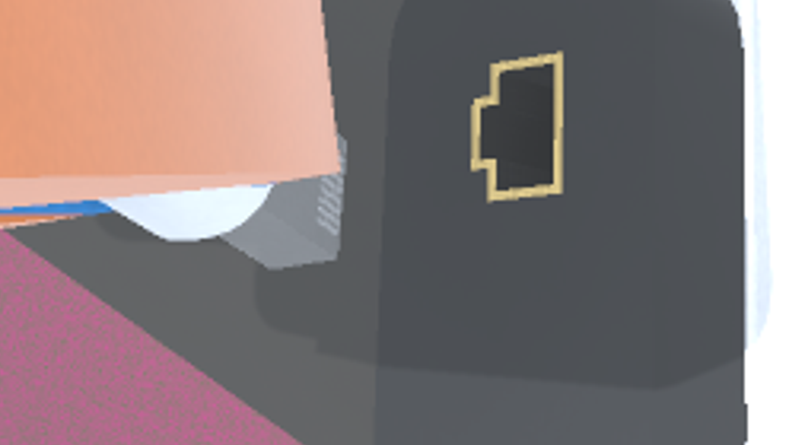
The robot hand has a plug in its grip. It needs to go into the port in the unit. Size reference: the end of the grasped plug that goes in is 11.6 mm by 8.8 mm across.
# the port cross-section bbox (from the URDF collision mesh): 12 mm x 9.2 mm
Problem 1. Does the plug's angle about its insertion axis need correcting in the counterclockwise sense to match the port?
No.

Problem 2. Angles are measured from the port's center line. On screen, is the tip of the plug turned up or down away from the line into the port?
down

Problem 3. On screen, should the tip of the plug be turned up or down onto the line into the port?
up

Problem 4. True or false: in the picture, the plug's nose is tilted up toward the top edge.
False

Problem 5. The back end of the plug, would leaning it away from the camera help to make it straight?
Yes

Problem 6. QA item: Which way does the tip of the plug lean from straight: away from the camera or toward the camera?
The tip leans 9° away from the camera.

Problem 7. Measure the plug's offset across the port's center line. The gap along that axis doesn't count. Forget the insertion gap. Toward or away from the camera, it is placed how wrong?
Too far away from the camera

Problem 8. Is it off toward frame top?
No

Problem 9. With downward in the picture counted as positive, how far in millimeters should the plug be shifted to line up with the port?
-12 mm
